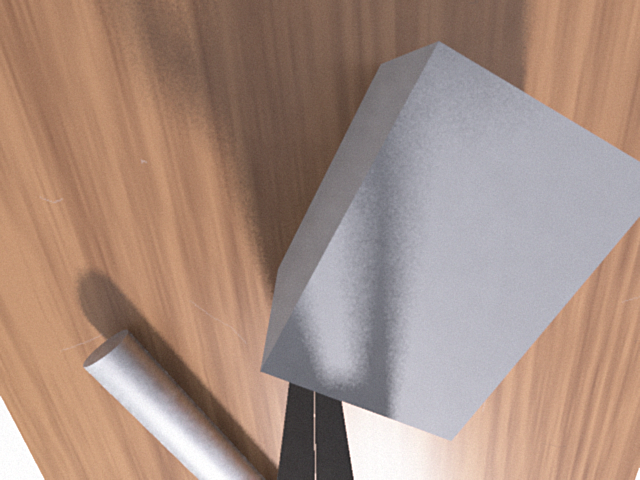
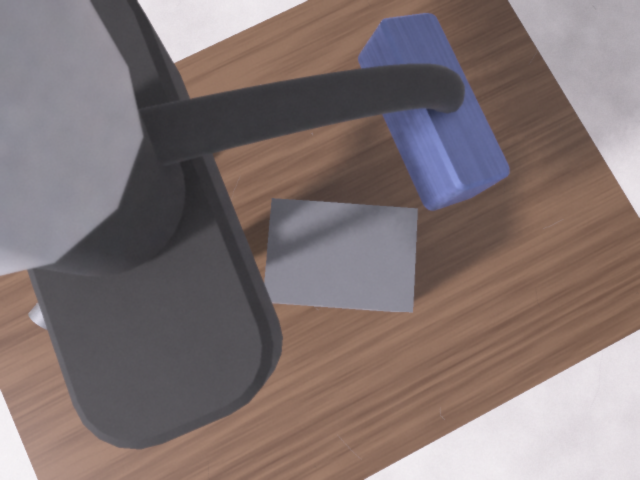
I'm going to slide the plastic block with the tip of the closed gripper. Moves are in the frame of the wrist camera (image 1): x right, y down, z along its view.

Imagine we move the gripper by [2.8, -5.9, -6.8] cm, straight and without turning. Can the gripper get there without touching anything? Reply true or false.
false
